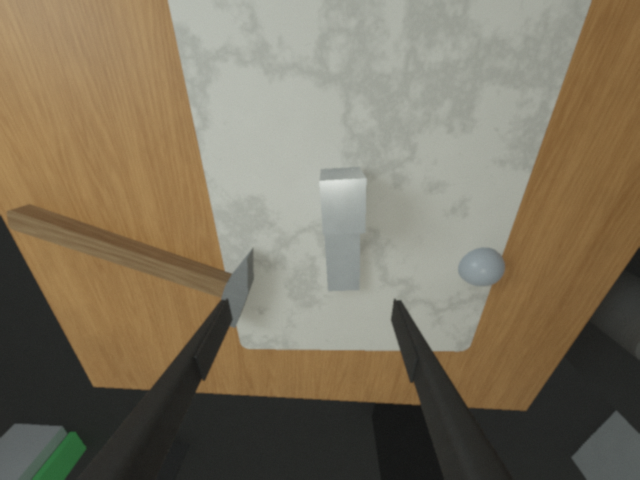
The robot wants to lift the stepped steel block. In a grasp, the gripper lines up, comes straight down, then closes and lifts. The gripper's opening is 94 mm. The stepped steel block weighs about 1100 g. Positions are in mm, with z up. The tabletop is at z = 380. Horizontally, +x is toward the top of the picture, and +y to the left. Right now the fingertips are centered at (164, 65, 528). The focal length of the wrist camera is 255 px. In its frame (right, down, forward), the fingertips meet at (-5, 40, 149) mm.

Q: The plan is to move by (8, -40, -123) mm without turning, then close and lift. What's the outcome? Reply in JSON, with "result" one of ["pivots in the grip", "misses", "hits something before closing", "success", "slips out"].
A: {"result": "success"}

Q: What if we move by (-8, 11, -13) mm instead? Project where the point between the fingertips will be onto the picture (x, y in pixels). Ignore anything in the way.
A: (294, 304)

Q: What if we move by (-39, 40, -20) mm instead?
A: (258, 331)
